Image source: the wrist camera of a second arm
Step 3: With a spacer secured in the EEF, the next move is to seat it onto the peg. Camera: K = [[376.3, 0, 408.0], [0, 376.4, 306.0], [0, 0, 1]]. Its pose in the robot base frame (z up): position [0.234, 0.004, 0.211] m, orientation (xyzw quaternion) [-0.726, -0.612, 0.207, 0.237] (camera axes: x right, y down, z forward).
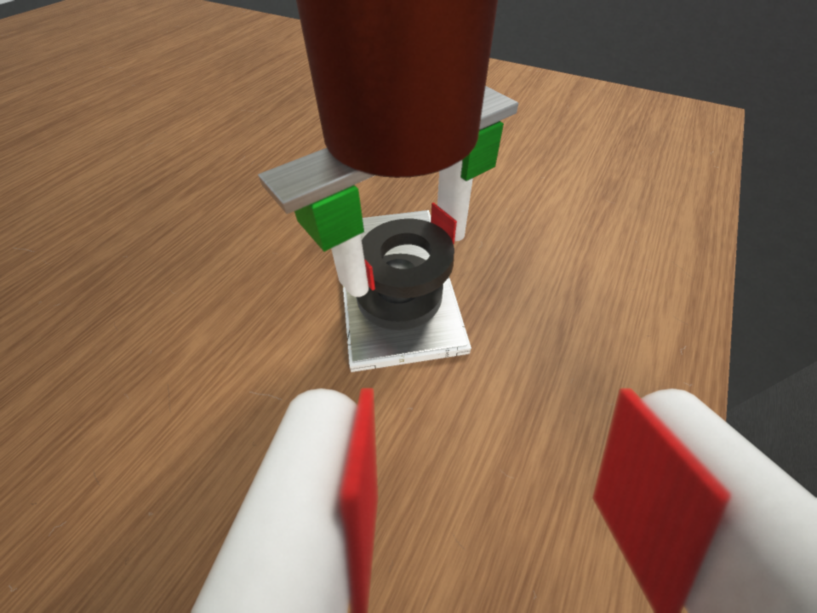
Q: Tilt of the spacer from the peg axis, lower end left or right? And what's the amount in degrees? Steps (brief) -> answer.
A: Lower end at (406, 261)
10 mm back along its center line: (405, 250)
If it were straight, that would be at (406, 250)
The difference has a component of 0.7 px left
At about 1.66 px/mm, that's 0.7 / 1.66 = 0.4 mm
Its top leans asin(0.4 / 10) = 2° that way, so its lower end points right
So: 2° right
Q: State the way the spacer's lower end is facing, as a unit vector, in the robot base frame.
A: [0.02, 0.04, -1.00]
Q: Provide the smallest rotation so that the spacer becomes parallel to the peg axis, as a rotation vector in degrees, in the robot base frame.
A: [-2, 1, 0]
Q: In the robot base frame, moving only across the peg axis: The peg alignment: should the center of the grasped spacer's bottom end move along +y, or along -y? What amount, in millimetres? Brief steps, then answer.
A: Move right ≈ -5.2 mm, along [0.13, 0.99, 0.00]
Move farther from the camera ≈ -1.7 mm, along [-0.99, 0.13, 0.00]
y: -5.2 × 0.99 + -1.7 × 0.13 = -5.4 mm
So: 5.4 mm -y
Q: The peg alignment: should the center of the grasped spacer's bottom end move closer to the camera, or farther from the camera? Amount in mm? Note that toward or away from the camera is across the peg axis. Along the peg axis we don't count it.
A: 1.7 mm closer
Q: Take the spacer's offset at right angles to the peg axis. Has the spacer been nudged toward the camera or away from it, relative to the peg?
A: Away from it
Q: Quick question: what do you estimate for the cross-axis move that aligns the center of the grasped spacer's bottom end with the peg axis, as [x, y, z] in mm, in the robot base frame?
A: [1.0, -5.4, 0.0]
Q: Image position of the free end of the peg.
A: (398, 271)
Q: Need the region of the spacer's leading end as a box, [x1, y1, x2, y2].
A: [359, 230, 453, 298]
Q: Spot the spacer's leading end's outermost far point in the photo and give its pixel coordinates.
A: (405, 230)
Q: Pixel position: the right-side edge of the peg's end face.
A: (416, 271)
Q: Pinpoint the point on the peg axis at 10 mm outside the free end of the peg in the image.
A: (397, 260)
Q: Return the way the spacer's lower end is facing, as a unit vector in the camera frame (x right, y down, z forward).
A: [0.05, 0.61, 0.79]
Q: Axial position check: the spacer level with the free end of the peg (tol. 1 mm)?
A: No
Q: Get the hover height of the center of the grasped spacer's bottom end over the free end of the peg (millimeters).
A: 7.1
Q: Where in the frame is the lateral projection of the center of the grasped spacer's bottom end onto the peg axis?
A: (398, 264)
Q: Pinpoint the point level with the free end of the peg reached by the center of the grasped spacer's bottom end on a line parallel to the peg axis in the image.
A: (406, 269)
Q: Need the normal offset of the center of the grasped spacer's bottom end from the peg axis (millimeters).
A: 5.5
